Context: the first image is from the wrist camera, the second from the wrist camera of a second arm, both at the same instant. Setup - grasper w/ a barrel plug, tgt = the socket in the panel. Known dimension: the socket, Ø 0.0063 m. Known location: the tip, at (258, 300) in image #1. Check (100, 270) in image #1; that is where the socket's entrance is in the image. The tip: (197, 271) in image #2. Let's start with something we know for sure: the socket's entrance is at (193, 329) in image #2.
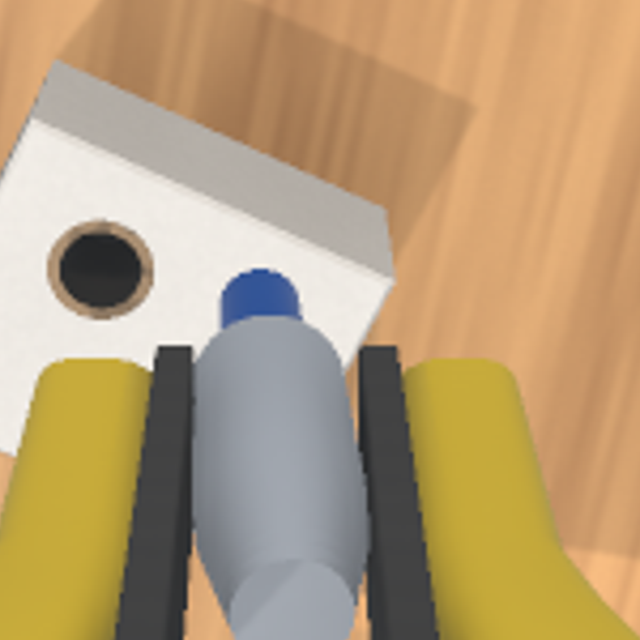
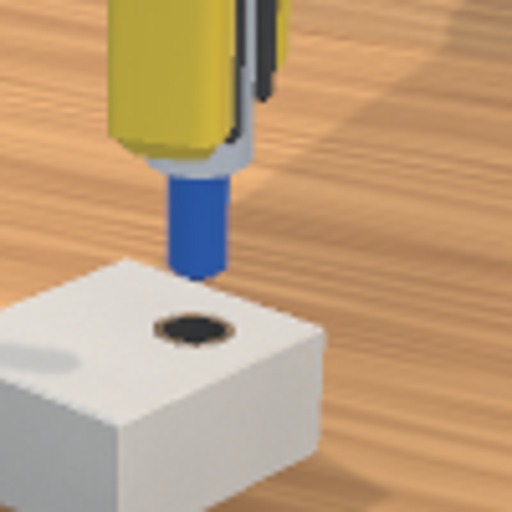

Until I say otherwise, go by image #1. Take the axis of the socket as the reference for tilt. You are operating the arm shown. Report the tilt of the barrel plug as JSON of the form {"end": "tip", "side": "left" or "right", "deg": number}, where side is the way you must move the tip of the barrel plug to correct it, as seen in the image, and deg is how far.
{"end": "tip", "side": "right", "deg": 3.5}
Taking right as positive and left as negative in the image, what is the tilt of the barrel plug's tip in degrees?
-3.5°
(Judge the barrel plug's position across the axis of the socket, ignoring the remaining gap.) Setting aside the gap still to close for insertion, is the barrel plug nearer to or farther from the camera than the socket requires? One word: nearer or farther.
nearer
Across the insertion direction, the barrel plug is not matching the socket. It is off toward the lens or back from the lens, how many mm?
Toward the lens, 4.8 mm.
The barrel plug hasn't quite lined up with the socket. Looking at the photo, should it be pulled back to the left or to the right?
It should be pulled back to the left.
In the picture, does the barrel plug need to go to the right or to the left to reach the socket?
It needs to go to the left.
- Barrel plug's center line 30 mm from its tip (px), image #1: (289, 584)
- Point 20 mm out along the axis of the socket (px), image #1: (67, 415)
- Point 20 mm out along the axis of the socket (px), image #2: (199, 129)
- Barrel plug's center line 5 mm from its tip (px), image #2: (198, 220)
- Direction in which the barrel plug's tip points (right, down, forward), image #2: [0.00, 0.80, 0.60]
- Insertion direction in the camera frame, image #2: [-0.02, 0.83, 0.55]
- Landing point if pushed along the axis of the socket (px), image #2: (194, 383)
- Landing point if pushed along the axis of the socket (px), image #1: (260, 230)
